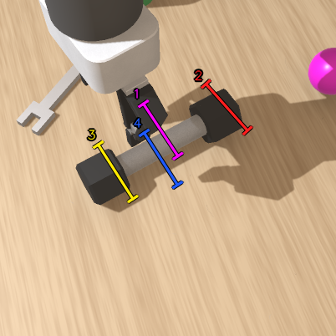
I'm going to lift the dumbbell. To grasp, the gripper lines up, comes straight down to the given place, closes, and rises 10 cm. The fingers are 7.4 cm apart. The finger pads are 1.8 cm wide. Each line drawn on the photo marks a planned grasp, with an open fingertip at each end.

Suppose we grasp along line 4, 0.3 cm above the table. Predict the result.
It's held firmly, and lifts cleanly.
